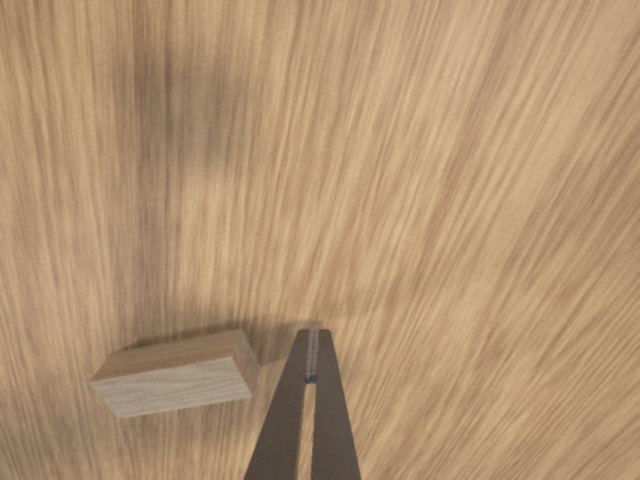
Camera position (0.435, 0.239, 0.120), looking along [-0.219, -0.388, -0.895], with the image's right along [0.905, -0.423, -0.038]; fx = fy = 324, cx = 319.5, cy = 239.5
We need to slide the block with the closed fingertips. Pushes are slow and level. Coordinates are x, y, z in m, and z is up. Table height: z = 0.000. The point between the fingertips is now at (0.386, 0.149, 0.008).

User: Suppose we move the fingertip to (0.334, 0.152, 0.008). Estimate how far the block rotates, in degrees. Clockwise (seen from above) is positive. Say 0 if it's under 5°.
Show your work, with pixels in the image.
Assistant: The push goes from (314, 332) to (215, 362).
In the image, it goes mostly left.
The center of mass is at (178, 374).
The push's line passes through the center of mass.
Pushing left, through the center of mass, slides it with almost no turn.
Answer: 0
